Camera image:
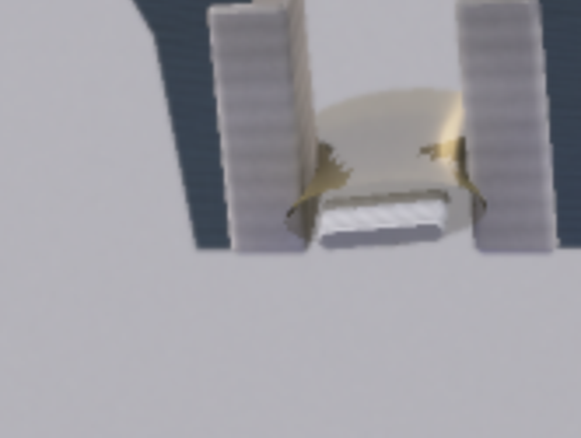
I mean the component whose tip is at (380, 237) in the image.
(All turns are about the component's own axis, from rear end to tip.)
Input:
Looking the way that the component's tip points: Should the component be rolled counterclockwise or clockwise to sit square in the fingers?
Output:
Counterclockwise
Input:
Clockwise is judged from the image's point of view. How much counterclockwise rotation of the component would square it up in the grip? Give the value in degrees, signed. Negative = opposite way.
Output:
-5.0
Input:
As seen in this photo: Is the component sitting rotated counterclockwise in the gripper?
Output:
Yes
